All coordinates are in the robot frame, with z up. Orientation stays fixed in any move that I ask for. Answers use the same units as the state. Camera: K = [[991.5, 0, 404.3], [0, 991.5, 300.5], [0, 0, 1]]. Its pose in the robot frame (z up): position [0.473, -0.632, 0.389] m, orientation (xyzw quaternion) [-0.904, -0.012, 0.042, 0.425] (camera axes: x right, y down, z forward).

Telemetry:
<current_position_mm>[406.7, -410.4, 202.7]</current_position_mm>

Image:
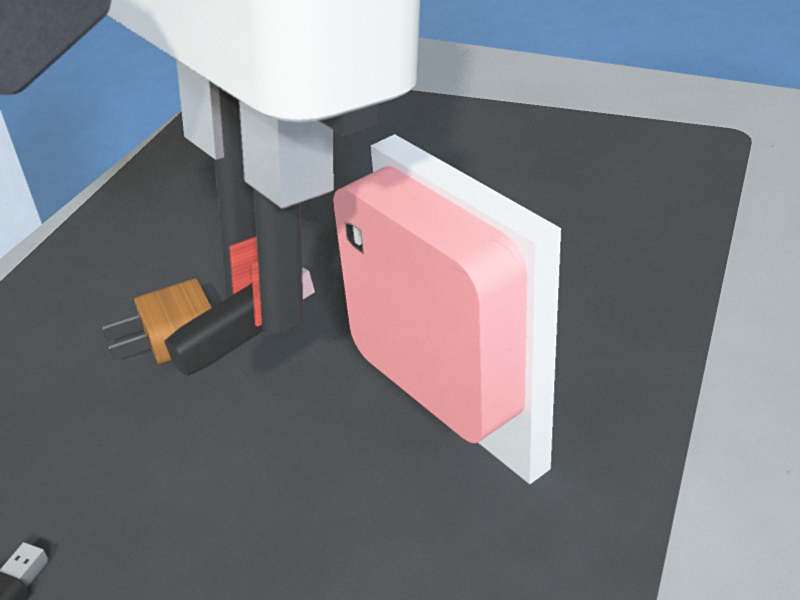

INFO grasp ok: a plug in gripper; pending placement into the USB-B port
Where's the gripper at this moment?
[406.7, -410.4, 202.7]
